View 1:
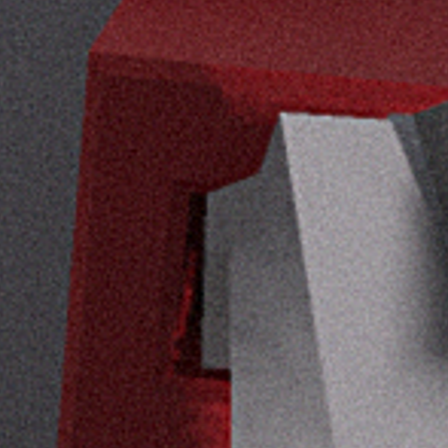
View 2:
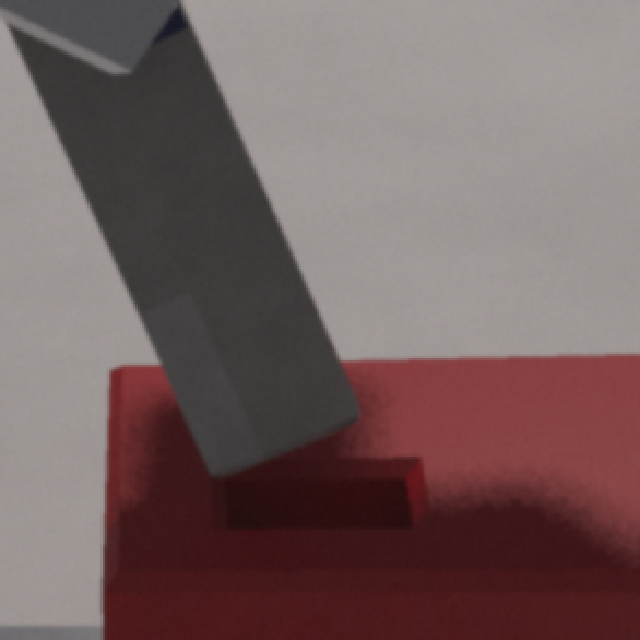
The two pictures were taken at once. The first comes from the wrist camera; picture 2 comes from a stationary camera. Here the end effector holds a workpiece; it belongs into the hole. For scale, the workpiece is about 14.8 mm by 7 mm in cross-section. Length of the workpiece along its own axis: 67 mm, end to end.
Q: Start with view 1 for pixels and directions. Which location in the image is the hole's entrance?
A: (234, 296)
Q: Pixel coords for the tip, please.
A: (242, 283)
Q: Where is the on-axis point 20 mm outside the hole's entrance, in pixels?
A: (215, 373)
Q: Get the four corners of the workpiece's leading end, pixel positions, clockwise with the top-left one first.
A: (213, 205), (275, 209), (271, 362), (208, 358)
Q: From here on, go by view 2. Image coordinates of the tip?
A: (288, 444)
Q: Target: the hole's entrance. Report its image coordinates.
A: (318, 492)
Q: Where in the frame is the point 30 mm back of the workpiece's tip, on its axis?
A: (160, 159)
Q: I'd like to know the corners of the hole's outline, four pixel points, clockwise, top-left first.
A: (225, 467), (406, 465), (416, 519), (227, 520)
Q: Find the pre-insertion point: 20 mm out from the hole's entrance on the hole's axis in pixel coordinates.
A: (323, 309)
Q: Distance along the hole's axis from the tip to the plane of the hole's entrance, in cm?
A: 0.50 cm
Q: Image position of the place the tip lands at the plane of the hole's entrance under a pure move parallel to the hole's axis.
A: (287, 488)
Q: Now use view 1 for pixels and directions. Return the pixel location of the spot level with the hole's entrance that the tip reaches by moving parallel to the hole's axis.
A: (246, 266)
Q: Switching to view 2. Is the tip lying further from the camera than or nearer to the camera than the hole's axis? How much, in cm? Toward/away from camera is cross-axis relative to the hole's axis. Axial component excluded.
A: further, 0.06 cm
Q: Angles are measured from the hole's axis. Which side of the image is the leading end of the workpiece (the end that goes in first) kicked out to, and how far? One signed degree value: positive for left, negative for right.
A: -24°
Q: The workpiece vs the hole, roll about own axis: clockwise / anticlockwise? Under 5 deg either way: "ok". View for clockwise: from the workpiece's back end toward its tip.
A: ok
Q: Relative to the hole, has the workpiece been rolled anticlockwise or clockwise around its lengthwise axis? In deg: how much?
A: anticlockwise, 1 deg
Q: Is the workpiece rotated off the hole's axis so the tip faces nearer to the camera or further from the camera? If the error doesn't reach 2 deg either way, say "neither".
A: nearer
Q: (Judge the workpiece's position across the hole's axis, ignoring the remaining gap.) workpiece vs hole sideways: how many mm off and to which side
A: 2.9 mm, left
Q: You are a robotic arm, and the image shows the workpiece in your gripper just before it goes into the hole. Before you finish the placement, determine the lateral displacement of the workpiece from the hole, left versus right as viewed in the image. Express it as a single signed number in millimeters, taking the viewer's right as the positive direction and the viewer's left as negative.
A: -2.9 mm
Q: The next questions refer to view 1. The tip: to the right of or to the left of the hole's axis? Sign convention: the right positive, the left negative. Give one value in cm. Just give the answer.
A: 0.04
